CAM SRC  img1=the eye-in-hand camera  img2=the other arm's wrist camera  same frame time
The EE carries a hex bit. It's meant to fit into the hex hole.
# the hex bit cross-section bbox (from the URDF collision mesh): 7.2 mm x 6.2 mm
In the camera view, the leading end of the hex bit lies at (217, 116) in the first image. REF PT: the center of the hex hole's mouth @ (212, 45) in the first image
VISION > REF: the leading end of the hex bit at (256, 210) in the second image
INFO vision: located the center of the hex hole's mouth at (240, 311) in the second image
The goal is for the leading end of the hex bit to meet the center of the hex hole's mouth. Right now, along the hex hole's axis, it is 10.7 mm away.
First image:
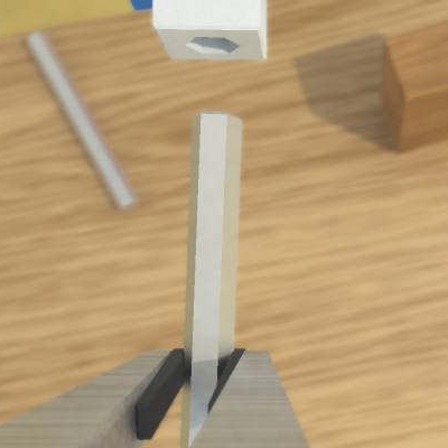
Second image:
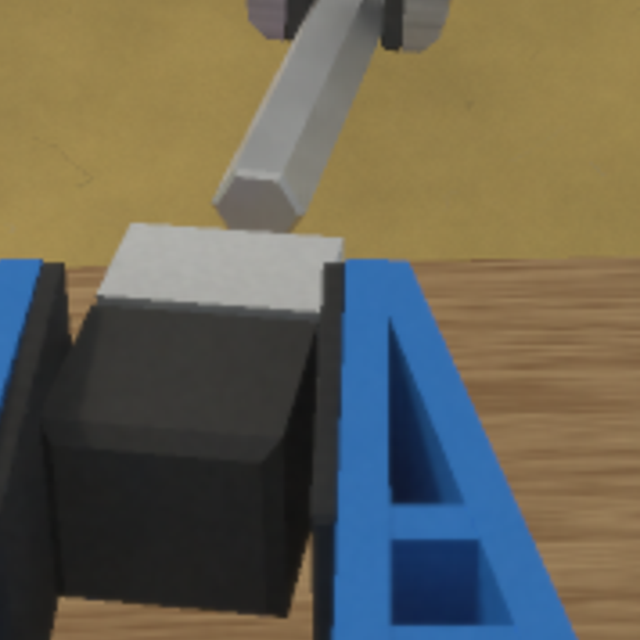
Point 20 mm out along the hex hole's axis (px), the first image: (212, 184)
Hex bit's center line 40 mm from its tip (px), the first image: (206, 399)
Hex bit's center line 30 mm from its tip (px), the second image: (335, 41)
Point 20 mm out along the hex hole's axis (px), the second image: (291, 171)
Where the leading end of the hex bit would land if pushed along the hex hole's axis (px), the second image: (227, 288)
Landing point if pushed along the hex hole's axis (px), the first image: (217, 41)
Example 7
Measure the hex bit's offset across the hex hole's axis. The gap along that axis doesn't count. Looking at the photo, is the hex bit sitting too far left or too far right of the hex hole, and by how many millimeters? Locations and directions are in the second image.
Too far left, 1 mm
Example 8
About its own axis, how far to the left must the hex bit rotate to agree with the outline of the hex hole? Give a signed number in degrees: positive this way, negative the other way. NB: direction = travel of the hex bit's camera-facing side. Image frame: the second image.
+2
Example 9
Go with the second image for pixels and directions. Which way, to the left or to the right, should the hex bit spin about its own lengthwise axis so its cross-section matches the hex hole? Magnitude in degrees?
Left, 2°
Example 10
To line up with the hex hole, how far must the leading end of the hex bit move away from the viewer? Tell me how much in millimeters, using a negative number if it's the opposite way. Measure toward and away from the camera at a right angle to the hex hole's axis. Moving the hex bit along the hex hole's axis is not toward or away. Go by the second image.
+1
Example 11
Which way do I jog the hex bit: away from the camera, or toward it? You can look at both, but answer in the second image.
away
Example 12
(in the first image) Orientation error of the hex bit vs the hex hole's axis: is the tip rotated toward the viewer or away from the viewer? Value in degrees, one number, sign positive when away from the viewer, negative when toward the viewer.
-1
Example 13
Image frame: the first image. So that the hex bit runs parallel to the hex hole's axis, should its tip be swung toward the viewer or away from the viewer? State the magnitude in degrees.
Away, 1°
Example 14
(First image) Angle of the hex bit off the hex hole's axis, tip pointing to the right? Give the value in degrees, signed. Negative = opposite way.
+2
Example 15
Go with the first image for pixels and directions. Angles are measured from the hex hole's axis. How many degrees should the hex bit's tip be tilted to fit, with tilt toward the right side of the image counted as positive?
-2°
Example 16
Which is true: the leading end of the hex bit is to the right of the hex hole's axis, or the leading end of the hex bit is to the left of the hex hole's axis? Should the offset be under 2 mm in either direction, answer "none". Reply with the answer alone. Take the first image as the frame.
none
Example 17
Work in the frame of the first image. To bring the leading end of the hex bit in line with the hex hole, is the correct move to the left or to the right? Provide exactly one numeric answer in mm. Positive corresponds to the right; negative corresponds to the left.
-1
